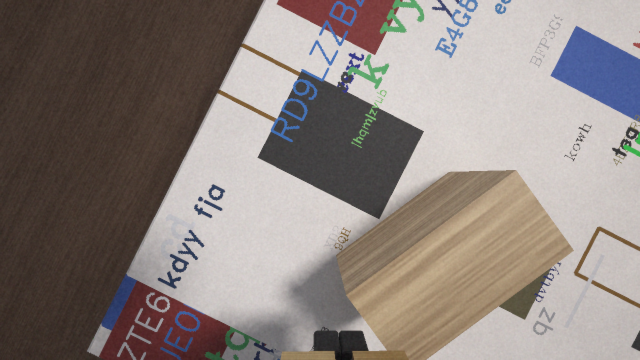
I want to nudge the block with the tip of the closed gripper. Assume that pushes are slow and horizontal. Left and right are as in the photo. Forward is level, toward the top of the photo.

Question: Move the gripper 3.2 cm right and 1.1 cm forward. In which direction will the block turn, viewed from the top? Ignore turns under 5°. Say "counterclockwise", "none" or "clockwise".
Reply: counterclockwise

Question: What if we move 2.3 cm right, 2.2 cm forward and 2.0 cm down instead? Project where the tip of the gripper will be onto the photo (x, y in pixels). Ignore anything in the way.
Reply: (381, 290)

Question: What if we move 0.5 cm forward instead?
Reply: (338, 345)

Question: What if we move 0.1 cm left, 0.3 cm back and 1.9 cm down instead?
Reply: (333, 341)

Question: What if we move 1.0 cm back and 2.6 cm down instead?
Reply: (334, 347)

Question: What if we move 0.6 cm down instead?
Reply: (337, 349)
